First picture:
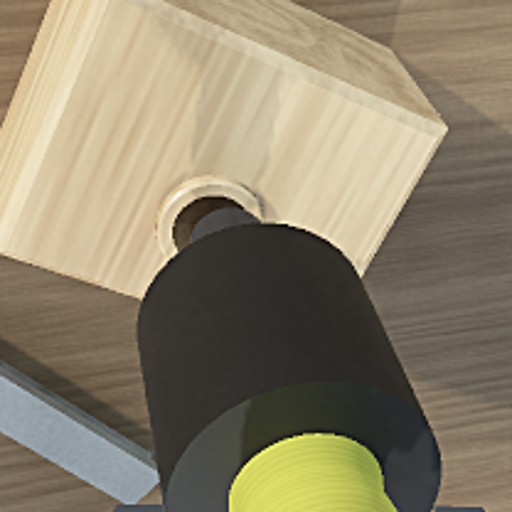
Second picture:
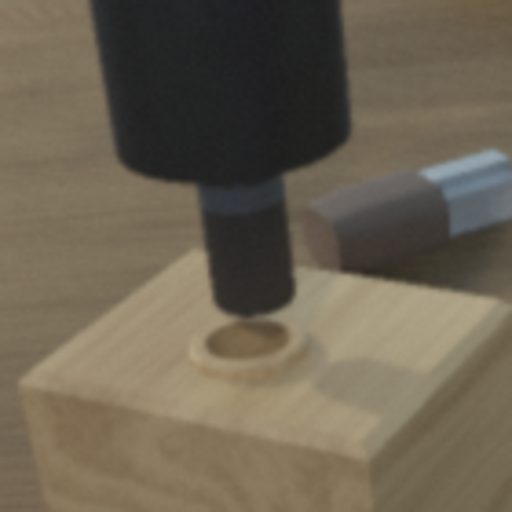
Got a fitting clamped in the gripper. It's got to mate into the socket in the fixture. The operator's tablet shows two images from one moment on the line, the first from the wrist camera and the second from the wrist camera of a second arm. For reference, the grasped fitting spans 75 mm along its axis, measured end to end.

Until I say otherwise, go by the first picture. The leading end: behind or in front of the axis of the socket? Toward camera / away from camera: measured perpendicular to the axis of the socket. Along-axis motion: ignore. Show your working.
The first picture: leading end at (227, 241), socket at (212, 231)
The second picture: leading end at (255, 299), socket at (248, 339)
Let g be the gap along the axis, d the offset away from the first picture's camera, and s the offset to the right in the first picture
s ≈ 1.5 mm
In the first picture it looks 1.6 mm out along the axis: 0.49 g + 0.87 d - 0.01 s = 1.6
In the second picture it looks 4.3 mm out along the axis: 0.89 g - 0.45 d + 0.03 s = 4.3
Solving: g = 4.5 mm, d = -0.7 mm
So: In front

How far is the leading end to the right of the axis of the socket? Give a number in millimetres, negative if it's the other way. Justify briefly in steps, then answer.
Leading end at (227, 241), socket at (212, 231)
Gap along the axis ≈ 4.5 mm
Pushed straight in, it lands at (222, 223)
Its miss has a component of 11.9 px to the right
Scale that way ≈ 8.15 px/mm
Offset = 11.9 / 8.15 = 1.5 mm
So: 1.5

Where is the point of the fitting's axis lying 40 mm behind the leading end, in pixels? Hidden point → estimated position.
(292, 451)

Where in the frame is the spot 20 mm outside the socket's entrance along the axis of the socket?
(237, 319)

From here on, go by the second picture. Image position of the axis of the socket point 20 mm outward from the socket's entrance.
(224, 170)

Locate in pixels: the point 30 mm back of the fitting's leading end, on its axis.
(219, 29)

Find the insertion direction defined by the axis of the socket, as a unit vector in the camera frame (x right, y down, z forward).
[0.08, 0.80, 0.59]

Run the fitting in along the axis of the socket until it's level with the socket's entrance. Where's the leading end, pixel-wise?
(259, 334)
